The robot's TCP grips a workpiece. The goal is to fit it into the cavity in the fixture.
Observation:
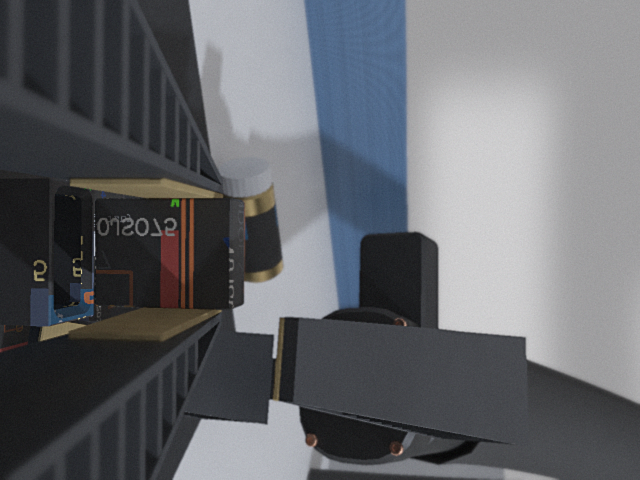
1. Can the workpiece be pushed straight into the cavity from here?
Yes. It's lined up and straight, so guide it straight in.
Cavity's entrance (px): (74, 251)
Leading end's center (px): (105, 251)
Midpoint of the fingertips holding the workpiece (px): (187, 252)
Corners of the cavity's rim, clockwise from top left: (59, 193), (88, 196), (87, 305), (58, 310)
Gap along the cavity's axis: 7 mm
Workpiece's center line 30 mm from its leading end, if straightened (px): (231, 254)
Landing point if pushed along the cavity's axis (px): (75, 251)
